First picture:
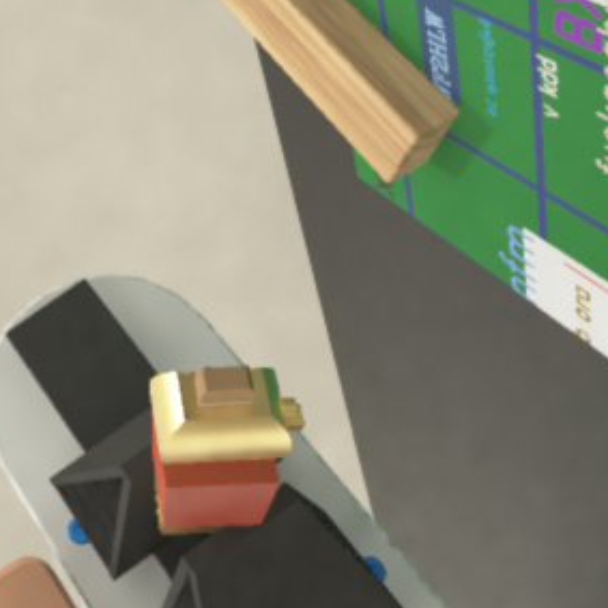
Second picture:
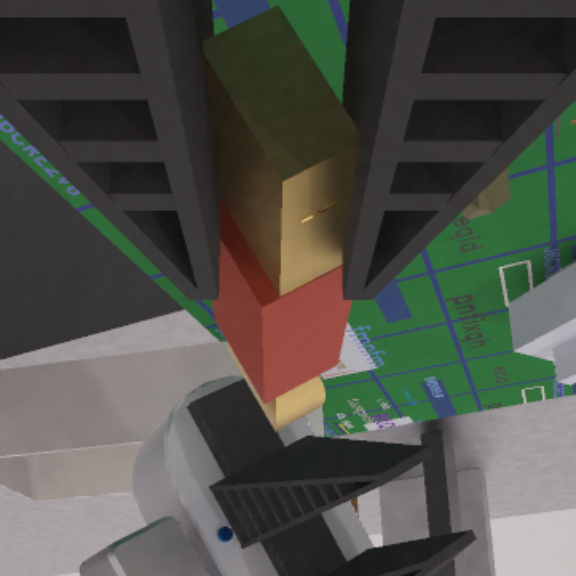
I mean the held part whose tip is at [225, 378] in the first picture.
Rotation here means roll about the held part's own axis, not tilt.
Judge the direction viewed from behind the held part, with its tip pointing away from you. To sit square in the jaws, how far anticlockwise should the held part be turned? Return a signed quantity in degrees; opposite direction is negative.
-29
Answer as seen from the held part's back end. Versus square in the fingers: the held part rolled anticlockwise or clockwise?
anticlockwise
